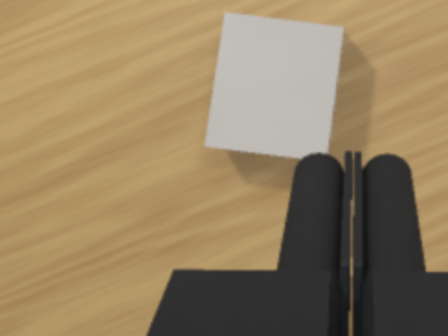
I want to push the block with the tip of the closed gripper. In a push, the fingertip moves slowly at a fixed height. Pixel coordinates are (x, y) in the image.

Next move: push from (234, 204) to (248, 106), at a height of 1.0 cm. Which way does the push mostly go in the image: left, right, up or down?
up

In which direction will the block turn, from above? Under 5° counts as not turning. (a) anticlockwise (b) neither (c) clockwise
c
